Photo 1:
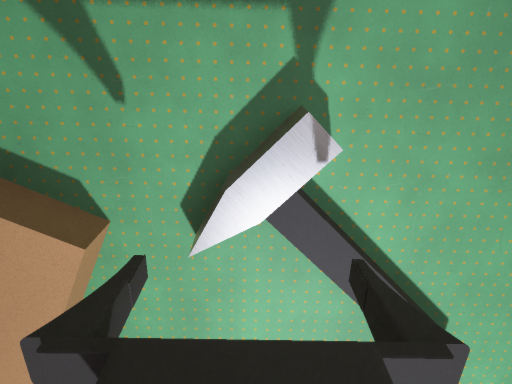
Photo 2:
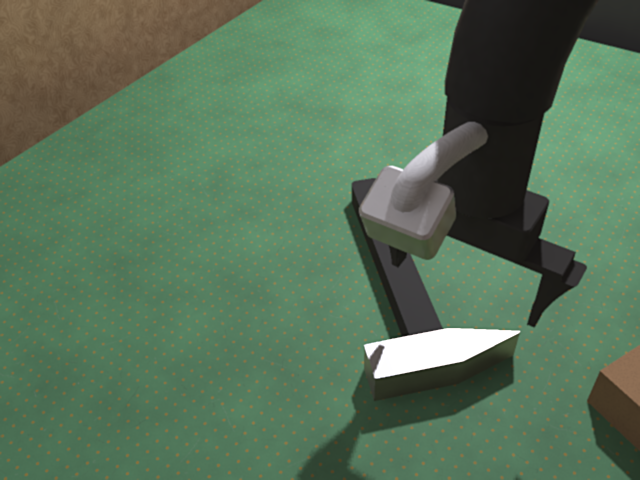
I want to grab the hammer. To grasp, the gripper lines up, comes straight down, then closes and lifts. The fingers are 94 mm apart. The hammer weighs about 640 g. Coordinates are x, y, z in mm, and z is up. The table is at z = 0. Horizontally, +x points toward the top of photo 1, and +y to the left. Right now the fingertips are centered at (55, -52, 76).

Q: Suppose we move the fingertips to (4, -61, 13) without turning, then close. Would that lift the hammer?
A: No
